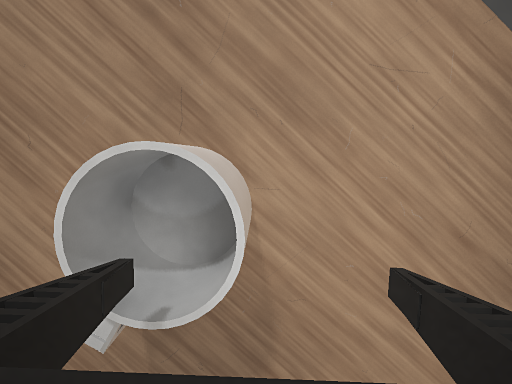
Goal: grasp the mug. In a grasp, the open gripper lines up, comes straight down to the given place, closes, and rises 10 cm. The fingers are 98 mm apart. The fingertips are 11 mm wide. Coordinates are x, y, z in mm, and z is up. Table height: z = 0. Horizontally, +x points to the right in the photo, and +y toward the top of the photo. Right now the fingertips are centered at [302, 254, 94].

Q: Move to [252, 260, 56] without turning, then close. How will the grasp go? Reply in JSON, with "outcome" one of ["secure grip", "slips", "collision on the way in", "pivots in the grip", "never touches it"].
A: {"outcome": "secure grip"}
